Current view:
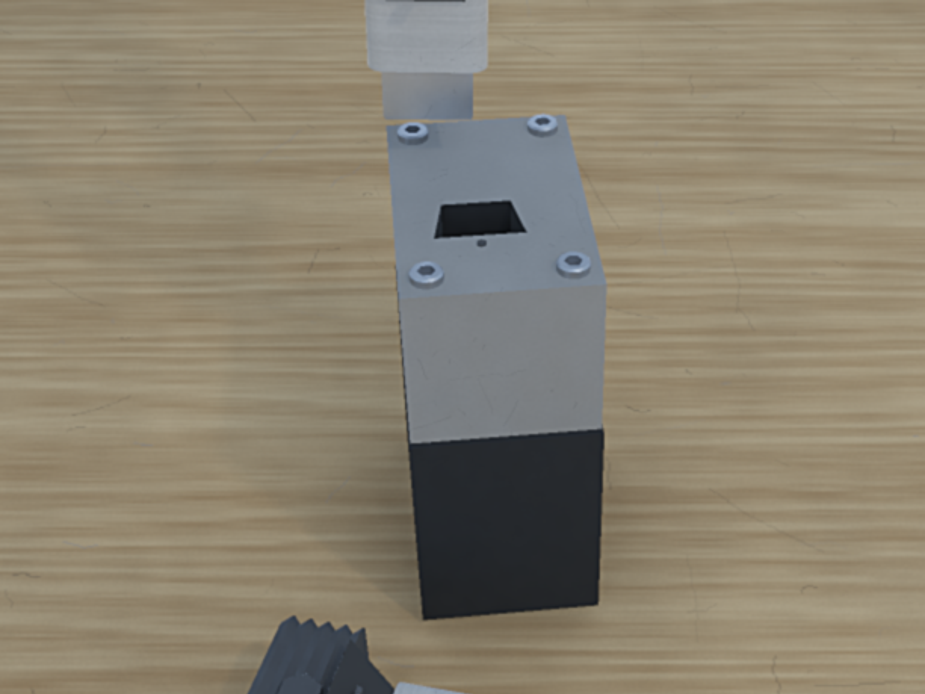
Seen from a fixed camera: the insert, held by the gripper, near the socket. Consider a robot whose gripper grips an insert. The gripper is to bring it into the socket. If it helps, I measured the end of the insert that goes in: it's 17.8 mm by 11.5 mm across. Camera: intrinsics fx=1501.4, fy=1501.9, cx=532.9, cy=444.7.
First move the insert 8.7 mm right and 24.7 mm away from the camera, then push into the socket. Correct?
Not yet. That move goes the wrong way. Tilt the insert's tail end 4 degrees towards the camera, pivoting on its tip. Twist it 5 degrees counterclockwise, as seen from its tail end. Shift the insert 8.7 mm right and 24.7 mm towards the camera. Then slide it straight in.
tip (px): (429, 107)
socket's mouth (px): (478, 218)
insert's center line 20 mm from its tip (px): (427, 12)
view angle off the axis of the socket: 56 degrees
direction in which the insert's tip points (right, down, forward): [-0.02, 0.79, 0.62]
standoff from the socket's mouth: 10.8 mm
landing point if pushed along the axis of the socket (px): (431, 154)
